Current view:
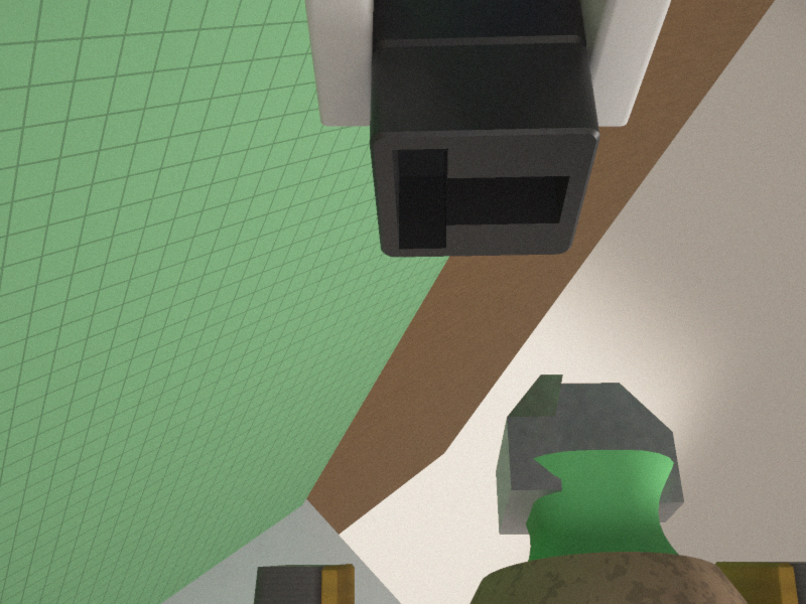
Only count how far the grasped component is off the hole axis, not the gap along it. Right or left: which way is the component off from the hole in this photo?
It's off to the right.
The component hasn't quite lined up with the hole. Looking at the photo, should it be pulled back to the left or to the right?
It should be pulled back to the left.
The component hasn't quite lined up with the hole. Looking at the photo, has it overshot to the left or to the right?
It has overshot to the right.
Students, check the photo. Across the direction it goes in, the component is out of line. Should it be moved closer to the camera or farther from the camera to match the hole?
Closer
